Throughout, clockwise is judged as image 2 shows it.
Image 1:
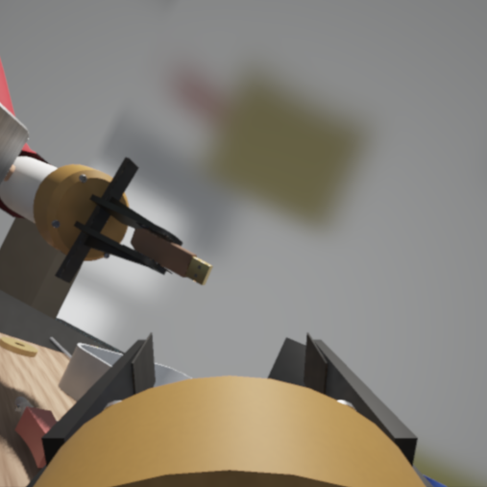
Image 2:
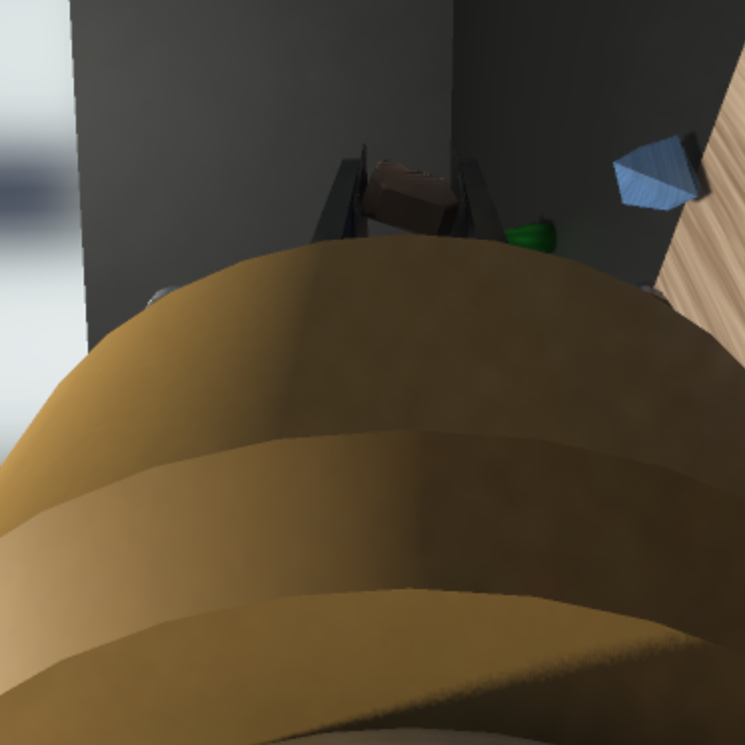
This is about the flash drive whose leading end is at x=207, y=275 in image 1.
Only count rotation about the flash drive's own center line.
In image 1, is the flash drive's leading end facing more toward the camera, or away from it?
Toward
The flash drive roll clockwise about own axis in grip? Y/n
Yes
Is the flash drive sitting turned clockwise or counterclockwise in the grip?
Clockwise
